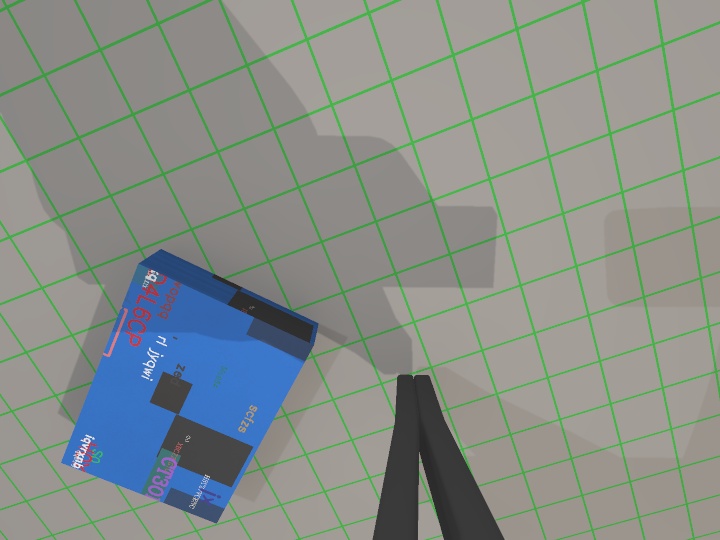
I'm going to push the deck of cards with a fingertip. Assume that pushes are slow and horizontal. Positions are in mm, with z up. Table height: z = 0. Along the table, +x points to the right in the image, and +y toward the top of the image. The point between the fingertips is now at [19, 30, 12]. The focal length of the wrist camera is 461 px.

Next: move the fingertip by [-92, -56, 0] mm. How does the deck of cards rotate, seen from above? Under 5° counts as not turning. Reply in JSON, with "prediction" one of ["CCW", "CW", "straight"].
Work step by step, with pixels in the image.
The push goes from [412, 390] to [168, 515].
In the image, it goes mostly left.
The center of mass is at [190, 392]. Projected to the push's height, it's at [186, 398].
The push's line passes below the center of mass.
Pushing left, below the center of mass, turns it clockwise.
Answer: {"prediction": "CW"}
